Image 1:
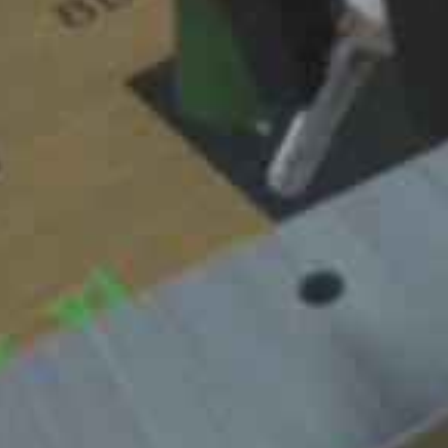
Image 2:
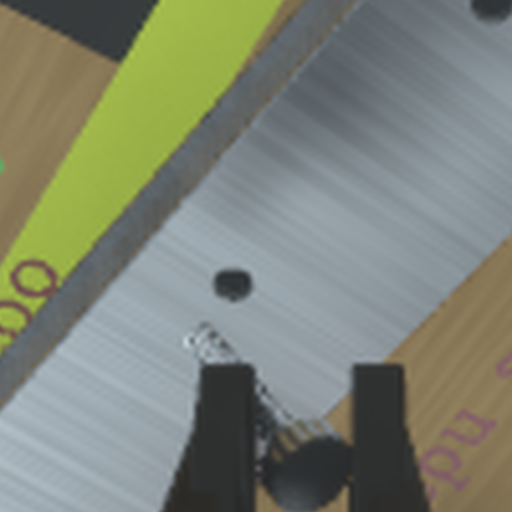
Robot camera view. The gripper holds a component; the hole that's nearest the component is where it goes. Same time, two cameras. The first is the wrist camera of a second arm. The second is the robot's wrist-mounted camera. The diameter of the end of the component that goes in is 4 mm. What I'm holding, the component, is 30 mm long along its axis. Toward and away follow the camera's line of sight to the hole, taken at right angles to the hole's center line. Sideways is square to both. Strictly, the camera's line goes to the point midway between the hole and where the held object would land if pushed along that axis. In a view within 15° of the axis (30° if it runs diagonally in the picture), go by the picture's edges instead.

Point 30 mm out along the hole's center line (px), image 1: (268, 88)
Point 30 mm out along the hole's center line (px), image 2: (211, 446)
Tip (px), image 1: (285, 181)
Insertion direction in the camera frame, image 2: [0.00, -0.45, 0.89]
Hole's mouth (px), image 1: (321, 287)
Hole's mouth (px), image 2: (233, 284)
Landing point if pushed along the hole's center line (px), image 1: (308, 267)

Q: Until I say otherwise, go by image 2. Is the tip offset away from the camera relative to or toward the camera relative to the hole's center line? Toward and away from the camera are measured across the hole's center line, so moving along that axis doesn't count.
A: Toward

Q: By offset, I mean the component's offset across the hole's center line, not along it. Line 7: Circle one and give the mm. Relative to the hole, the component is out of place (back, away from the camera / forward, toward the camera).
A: Forward, toward the camera, 2.1 mm
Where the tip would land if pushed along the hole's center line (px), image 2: (211, 268)

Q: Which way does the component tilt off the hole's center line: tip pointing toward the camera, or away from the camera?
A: Away

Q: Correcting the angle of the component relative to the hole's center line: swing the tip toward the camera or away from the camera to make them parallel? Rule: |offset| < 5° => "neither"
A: Toward

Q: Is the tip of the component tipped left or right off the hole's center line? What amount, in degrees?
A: Left, 27.6°
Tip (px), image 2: (200, 336)
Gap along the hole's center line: 14.0 mm

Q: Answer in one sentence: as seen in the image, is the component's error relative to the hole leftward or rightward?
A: Its error is leftward.

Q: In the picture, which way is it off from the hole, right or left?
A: left
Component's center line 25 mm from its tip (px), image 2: (292, 449)
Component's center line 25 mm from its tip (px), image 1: (368, 26)

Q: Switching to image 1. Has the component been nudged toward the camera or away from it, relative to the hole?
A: Away from it

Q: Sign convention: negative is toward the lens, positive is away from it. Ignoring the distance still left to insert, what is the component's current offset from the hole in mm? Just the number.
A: 3.7
